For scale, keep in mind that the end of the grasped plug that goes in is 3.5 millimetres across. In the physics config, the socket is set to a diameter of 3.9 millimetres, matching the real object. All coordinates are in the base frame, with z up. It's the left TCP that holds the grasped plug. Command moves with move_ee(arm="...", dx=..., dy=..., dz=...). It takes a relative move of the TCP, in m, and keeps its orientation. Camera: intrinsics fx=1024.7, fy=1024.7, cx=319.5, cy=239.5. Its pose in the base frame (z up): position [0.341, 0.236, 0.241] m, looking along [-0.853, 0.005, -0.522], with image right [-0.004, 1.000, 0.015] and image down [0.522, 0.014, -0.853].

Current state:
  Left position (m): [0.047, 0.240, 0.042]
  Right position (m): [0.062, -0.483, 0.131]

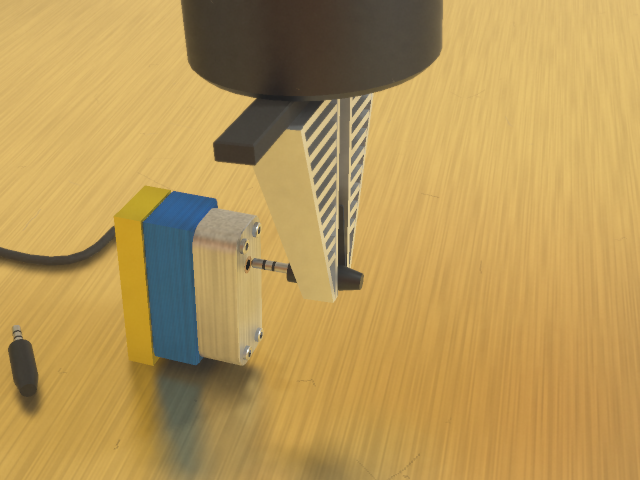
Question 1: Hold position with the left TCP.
move_ee(arm="left", dx=0.000, dy=0.000, dz=0.000)
